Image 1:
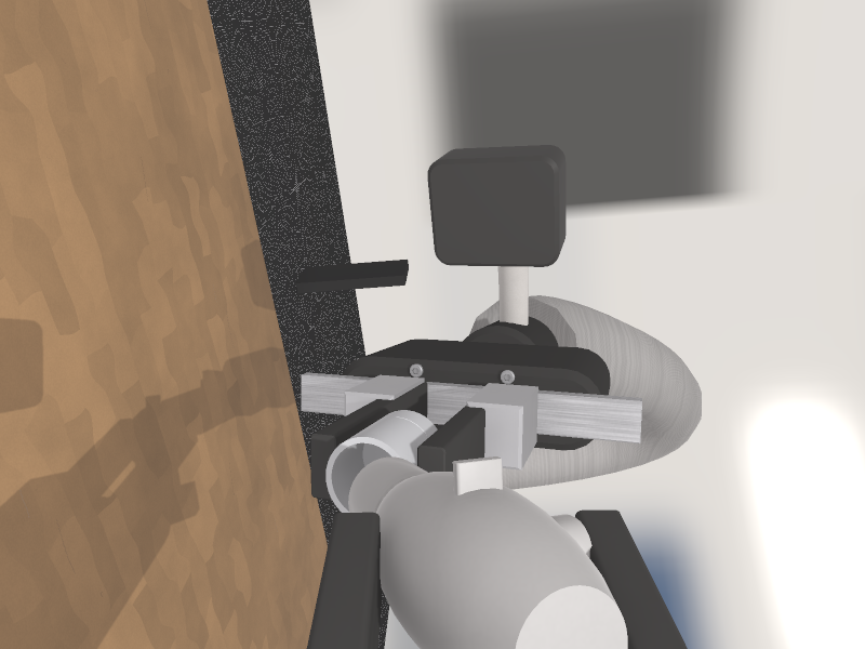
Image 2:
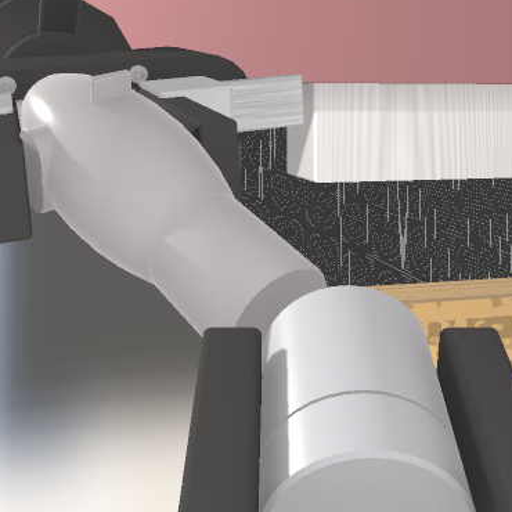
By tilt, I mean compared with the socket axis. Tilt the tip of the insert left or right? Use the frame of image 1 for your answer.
Right
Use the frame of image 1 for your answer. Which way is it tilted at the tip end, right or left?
left
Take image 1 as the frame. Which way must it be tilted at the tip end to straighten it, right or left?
right
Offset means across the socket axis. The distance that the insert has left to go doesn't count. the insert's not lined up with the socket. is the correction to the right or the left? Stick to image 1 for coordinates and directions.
to the left
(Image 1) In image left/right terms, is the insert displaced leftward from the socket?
No
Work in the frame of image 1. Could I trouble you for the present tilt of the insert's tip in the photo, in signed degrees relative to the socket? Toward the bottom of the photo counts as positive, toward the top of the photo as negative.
+7.5°
